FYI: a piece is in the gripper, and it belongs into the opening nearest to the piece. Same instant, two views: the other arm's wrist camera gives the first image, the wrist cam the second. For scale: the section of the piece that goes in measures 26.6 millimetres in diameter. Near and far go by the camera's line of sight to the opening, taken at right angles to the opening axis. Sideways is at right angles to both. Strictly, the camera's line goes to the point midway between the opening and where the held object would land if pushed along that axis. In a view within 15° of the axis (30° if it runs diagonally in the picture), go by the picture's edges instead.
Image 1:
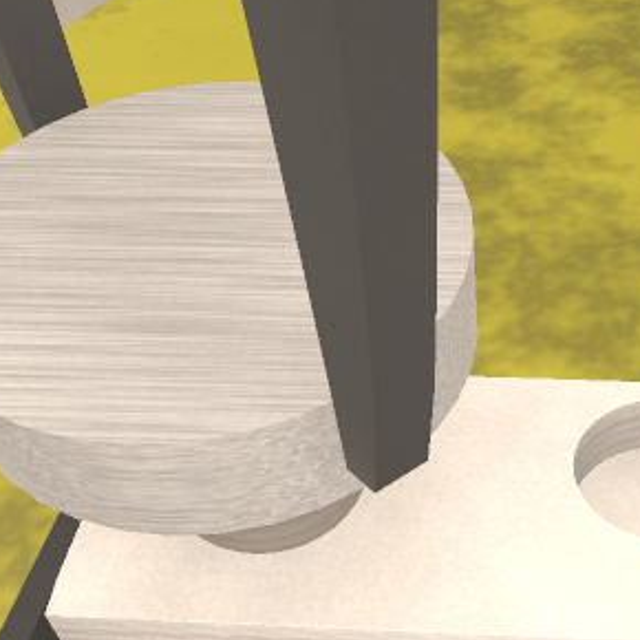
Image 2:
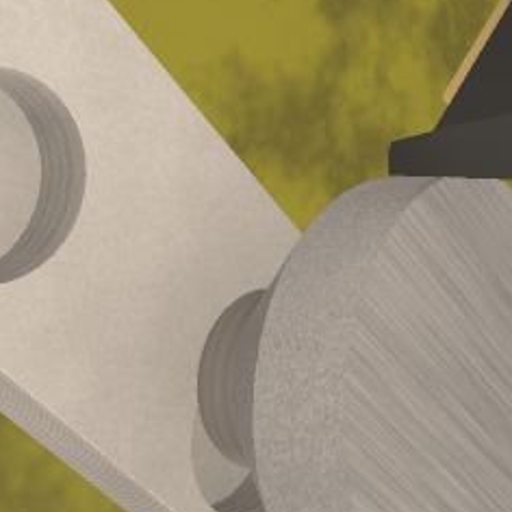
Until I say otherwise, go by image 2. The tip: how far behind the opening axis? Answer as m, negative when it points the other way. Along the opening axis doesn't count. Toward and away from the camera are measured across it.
-0.003

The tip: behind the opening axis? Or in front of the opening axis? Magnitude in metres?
in front, 0.003 m

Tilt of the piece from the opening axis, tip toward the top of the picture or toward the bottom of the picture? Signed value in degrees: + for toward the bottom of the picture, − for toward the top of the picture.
3

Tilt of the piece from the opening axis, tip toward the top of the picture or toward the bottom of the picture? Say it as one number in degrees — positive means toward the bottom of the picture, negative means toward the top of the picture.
3
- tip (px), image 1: (271, 477)
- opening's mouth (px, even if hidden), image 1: (240, 451)
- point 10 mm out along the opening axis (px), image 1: (224, 399)
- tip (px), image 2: (257, 376)
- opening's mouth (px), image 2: (256, 427)
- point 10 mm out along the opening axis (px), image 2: (305, 436)
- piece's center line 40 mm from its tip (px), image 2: (478, 392)
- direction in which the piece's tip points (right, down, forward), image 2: [-0.81, 0.10, 0.57]
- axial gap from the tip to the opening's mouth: 0.001 m
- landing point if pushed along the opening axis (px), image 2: (253, 375)
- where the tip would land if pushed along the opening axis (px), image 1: (273, 482)

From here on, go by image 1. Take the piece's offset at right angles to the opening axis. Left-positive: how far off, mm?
-3 mm

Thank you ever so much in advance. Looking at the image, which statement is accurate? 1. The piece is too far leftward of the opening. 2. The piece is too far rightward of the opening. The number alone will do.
2
